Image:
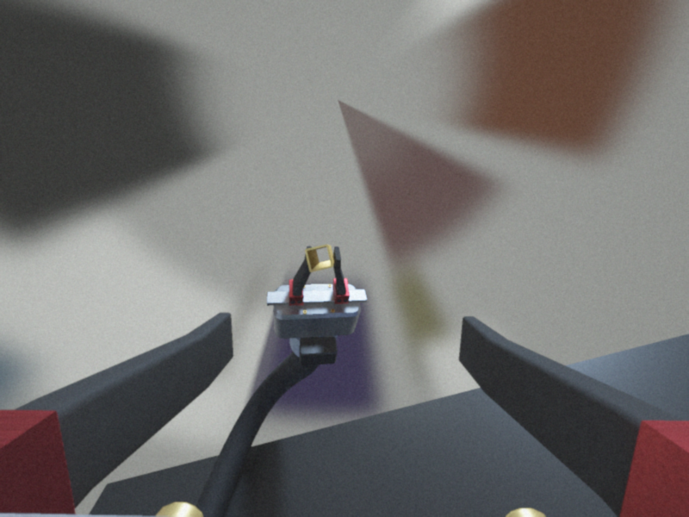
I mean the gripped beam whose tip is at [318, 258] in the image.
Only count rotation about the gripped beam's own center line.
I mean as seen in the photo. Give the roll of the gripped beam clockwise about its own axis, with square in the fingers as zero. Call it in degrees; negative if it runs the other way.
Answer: -14
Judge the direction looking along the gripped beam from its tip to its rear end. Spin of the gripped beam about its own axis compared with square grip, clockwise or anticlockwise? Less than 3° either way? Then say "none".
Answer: anticlockwise
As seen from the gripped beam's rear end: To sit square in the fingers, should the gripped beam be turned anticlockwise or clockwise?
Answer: anticlockwise
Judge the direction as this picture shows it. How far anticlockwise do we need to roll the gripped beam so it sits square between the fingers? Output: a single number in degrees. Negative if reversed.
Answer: -14
